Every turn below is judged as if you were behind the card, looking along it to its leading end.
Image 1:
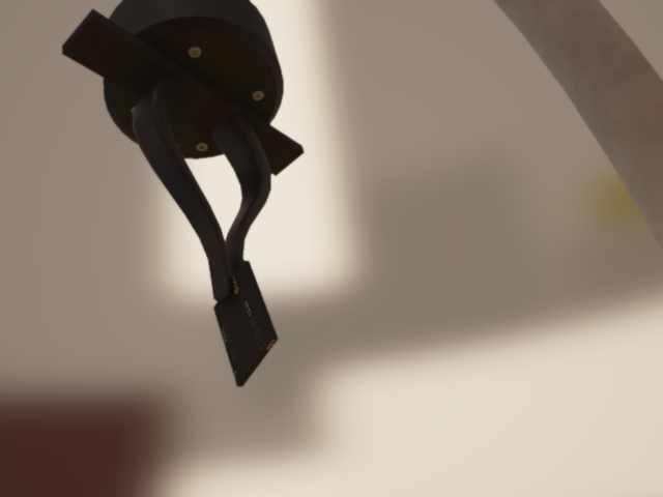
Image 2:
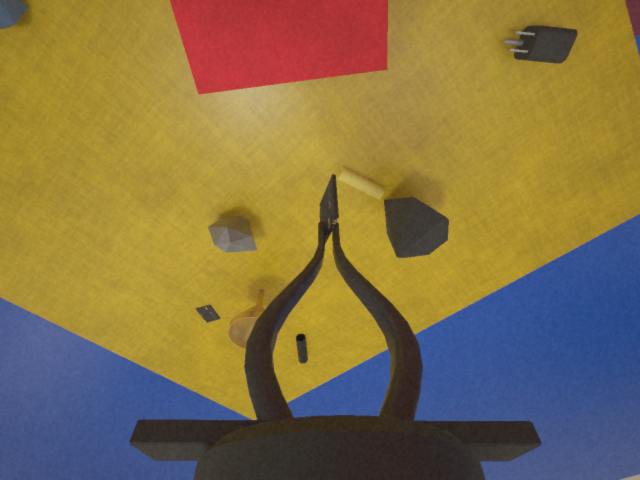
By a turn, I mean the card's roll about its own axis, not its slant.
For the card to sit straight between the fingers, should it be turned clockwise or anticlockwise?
Anticlockwise
